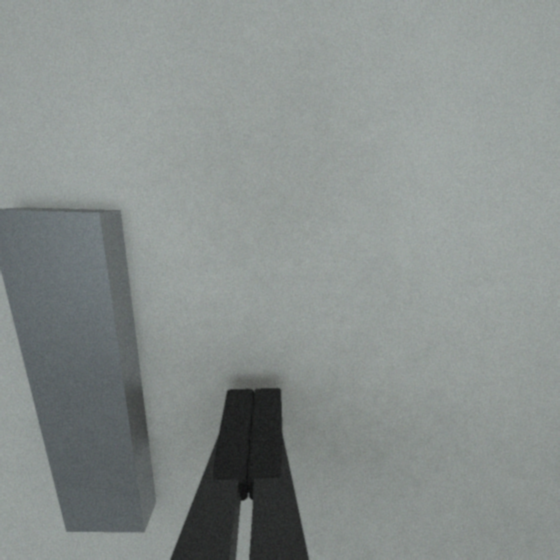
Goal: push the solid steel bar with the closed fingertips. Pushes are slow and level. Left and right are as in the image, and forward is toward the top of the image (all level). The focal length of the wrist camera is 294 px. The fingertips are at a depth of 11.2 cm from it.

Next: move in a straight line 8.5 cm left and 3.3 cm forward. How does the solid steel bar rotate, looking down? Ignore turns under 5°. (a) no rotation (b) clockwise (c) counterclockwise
c

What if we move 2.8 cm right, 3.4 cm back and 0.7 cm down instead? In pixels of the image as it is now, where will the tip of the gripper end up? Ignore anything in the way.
(322, 450)

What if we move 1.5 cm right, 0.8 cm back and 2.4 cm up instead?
(298, 468)
